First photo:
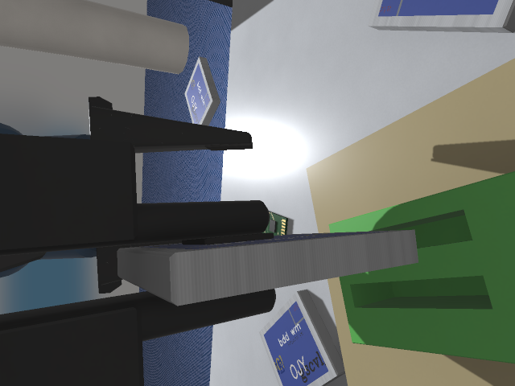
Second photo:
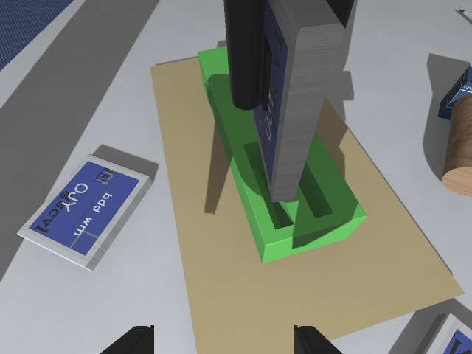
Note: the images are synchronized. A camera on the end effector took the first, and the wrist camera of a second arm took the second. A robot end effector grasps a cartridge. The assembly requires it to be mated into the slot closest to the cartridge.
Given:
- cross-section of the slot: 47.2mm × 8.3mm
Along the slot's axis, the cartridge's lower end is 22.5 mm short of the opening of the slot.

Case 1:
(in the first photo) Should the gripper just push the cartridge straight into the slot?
Not yet. Turn the cartridge 8° counterclockwise, as seen from its back end. Then slide it straight in.
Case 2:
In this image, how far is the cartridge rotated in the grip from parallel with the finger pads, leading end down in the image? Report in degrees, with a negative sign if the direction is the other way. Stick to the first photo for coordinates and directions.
1
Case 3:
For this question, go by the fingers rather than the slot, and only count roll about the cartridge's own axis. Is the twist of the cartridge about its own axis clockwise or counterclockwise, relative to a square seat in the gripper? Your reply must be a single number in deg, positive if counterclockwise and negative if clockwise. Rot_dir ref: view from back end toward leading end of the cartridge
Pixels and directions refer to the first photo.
0
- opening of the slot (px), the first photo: (394, 238)
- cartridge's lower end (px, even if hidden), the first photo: (344, 245)
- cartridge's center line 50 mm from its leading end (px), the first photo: (173, 264)
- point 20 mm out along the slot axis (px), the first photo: (350, 244)
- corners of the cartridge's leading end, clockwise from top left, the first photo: (295, 235), (414, 232), (417, 259), (297, 253)
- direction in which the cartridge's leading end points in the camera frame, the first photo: [0.85, 0.00, 0.52]
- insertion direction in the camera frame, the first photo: [0.85, -0.01, 0.52]
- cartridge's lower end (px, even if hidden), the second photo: (269, 149)
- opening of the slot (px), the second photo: (265, 180)
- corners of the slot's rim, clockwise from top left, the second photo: (242, 144), (258, 140), (294, 224), (275, 229)
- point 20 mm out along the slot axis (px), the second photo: (268, 153)
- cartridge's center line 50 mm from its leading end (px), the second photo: (282, 8)
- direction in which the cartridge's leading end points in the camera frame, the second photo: [0.05, 0.54, 0.84]
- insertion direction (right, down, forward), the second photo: [0.04, 0.54, 0.84]
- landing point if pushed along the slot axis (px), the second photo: (265, 180)
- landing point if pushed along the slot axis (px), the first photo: (394, 238)
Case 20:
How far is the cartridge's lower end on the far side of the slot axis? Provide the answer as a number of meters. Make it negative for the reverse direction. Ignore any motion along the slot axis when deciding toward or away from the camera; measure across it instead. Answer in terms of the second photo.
0.000
